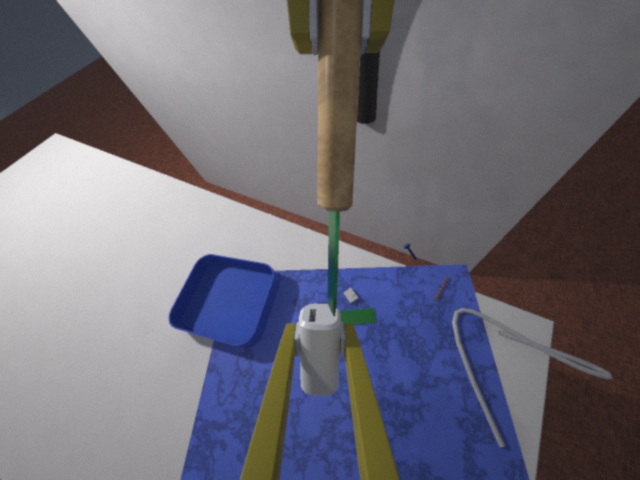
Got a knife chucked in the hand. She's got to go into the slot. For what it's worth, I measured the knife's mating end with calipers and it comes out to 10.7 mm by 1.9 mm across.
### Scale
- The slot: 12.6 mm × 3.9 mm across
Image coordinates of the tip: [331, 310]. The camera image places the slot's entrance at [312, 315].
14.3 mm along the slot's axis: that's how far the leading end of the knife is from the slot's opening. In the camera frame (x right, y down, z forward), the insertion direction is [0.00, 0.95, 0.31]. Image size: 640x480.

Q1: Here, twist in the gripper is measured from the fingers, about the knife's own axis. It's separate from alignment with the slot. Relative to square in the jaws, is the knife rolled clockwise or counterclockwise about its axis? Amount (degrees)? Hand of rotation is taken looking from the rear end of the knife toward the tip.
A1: 16 degrees counterclockwise
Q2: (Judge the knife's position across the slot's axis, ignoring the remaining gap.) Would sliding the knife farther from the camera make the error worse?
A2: No
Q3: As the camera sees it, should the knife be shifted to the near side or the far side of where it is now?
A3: the far side
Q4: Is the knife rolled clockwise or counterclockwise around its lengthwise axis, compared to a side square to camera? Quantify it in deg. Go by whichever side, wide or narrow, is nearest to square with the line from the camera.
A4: 17 degrees counterclockwise
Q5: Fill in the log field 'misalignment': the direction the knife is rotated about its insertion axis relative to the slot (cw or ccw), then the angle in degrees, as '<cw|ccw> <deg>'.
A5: ccw 16
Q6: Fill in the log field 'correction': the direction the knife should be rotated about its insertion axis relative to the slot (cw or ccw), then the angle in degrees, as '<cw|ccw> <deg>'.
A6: cw 16
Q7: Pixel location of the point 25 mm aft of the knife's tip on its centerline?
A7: [332, 266]
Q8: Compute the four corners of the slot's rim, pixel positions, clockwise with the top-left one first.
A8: [310, 308], [316, 309], [315, 322], [308, 321]
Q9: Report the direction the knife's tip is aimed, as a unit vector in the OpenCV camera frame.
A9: [-0.01, 0.95, 0.32]
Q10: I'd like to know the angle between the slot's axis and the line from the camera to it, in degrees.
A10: 54
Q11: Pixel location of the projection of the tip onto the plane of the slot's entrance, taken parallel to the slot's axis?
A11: [331, 333]
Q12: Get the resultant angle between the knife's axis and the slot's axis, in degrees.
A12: 1
